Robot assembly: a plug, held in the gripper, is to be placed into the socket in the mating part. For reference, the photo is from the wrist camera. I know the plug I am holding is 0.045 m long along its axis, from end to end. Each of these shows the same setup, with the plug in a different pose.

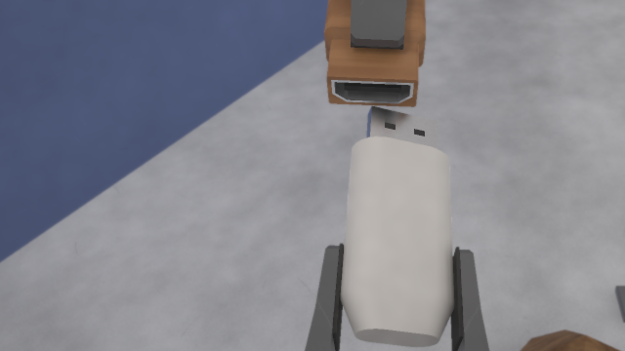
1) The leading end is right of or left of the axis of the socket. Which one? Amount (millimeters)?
6 mm right

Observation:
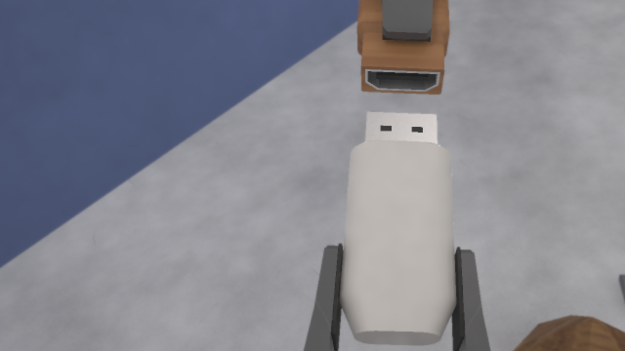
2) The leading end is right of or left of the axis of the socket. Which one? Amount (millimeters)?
0 mm

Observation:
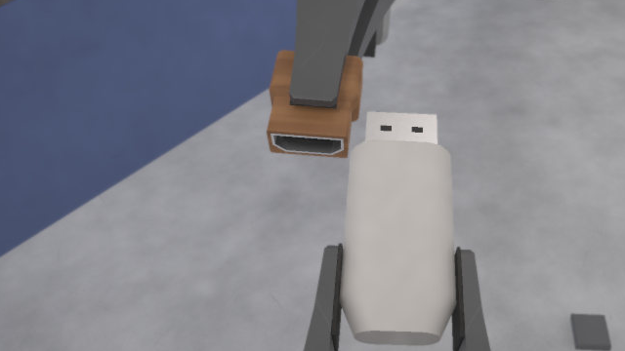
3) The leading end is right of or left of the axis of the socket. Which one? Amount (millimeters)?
19 mm right
